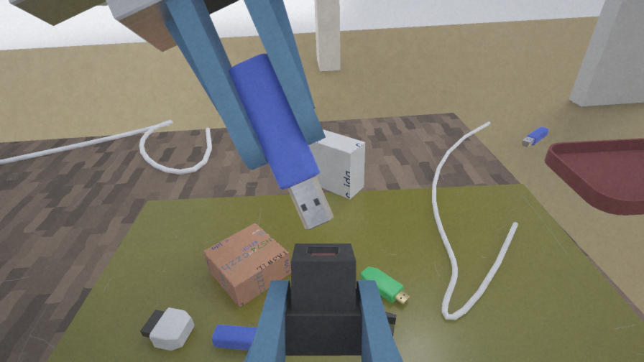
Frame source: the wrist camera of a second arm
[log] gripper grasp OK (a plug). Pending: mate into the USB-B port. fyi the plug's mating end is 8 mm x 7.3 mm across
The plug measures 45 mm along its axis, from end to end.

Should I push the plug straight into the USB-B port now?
No. Swing the plug's rear end 24 degrees right and 6 degrees towards the camera, pivoting on its tip. Shift the plug 0.9 mm right and 1.1 mm away from the camera. Then push it straight in.
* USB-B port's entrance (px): (323, 251)
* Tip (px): (319, 223)
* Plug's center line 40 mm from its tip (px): (258, 83)
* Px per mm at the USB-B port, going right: 3.7
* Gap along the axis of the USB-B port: 7.9 mm
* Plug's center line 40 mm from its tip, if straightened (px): (319, 65)
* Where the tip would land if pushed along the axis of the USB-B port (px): (319, 252)
